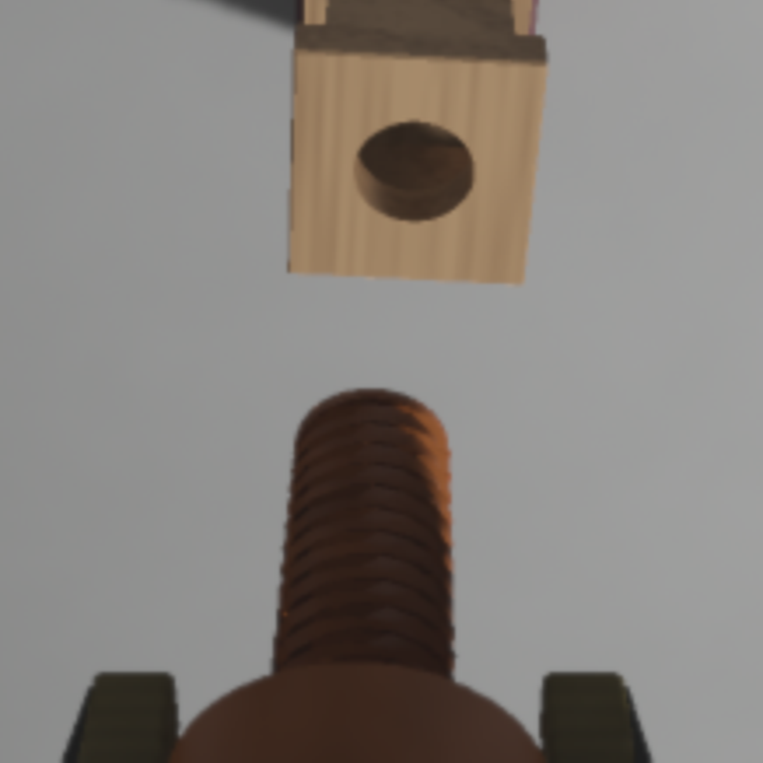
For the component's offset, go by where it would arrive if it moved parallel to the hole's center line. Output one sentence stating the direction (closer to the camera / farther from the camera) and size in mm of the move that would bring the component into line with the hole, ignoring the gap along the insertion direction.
Move it 4.8 mm farther from the camera.

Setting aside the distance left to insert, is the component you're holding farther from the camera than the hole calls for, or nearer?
Nearer

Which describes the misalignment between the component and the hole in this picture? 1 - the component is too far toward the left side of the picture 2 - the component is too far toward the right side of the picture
1

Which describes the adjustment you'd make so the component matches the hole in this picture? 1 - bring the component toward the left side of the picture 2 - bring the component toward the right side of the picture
2
